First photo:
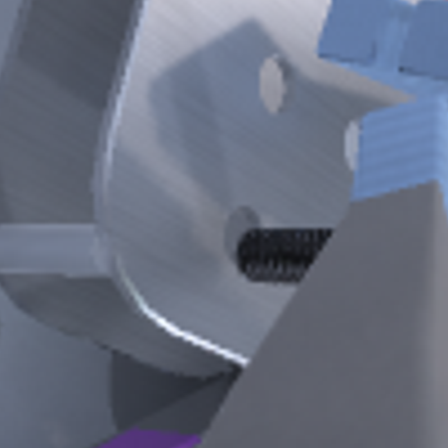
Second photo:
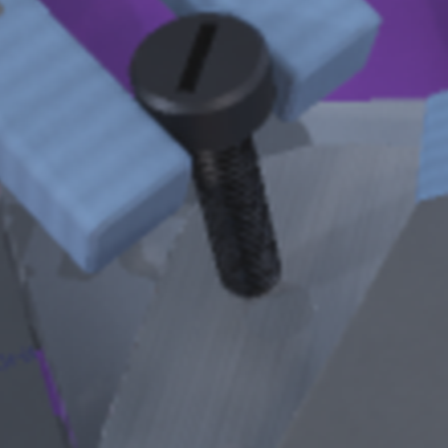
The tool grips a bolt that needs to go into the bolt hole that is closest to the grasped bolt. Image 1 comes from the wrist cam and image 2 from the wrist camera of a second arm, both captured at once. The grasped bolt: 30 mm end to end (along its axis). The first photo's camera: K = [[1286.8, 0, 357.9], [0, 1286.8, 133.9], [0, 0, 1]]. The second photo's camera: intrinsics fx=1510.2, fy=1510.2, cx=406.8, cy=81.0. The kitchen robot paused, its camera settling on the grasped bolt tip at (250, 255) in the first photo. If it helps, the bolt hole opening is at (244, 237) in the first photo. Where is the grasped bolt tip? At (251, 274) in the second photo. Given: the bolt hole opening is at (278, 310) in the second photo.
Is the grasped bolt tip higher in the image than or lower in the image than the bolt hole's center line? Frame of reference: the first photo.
Lower

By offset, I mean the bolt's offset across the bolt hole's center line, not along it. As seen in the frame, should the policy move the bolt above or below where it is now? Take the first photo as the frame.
Above

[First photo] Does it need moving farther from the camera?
Yes.

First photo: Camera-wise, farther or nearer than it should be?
Nearer

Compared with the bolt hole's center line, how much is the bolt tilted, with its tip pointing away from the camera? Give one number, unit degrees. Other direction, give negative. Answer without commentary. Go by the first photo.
-4
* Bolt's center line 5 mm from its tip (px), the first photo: (289, 255)
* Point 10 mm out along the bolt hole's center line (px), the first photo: (318, 237)
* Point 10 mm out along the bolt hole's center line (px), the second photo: (262, 240)
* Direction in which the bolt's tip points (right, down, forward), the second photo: [0.07, 0.68, 0.73]
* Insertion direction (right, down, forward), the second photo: [0.08, 0.73, 0.68]
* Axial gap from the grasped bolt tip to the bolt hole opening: 3 mm
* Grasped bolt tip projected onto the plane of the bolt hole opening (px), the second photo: (255, 293)
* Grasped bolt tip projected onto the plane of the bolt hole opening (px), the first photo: (229, 254)
